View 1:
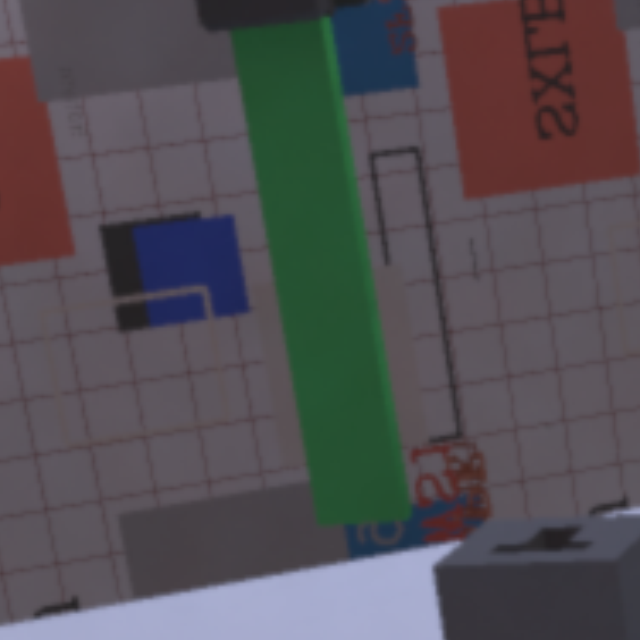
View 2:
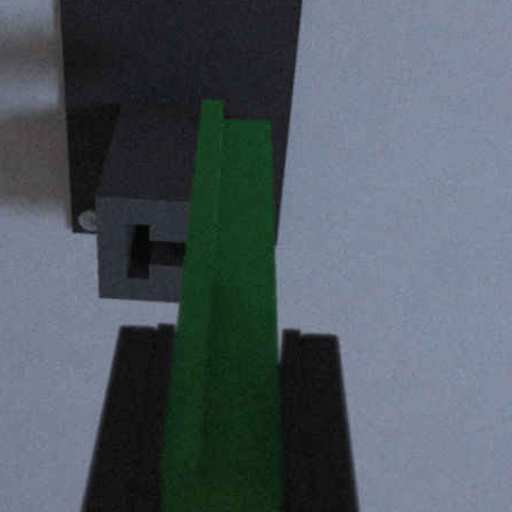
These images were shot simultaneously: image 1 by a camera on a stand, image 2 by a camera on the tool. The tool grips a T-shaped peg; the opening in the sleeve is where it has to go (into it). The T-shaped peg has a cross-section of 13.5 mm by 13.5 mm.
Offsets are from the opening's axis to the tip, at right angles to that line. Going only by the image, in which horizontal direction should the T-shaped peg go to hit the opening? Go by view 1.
Rightward

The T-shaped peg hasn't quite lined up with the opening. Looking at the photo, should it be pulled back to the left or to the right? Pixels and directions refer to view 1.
It should be pulled back to the right.

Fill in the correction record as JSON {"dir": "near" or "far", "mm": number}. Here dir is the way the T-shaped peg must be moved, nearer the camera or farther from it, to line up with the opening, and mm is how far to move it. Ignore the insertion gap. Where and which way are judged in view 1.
{"dir": "near", "mm": 24.5}
